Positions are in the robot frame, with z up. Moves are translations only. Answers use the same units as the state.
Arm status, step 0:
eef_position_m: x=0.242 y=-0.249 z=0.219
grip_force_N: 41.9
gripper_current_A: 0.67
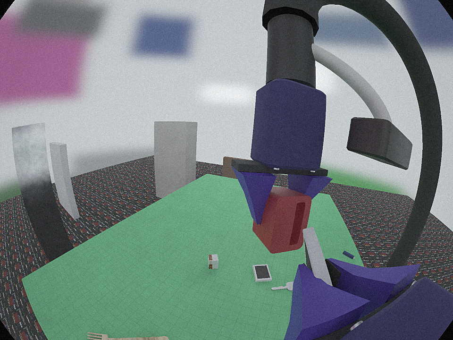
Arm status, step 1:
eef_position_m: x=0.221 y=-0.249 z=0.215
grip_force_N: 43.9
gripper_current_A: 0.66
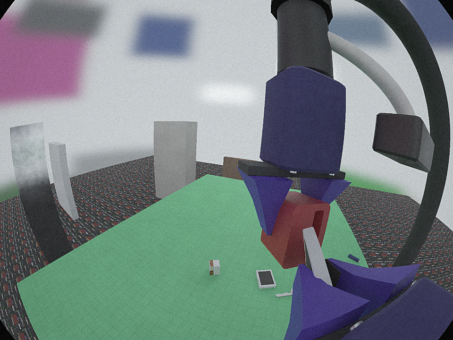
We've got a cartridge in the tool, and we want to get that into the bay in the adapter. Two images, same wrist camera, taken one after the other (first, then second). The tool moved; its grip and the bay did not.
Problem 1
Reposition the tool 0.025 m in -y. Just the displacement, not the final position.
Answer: x=0.000 y=-0.025 z=0.000
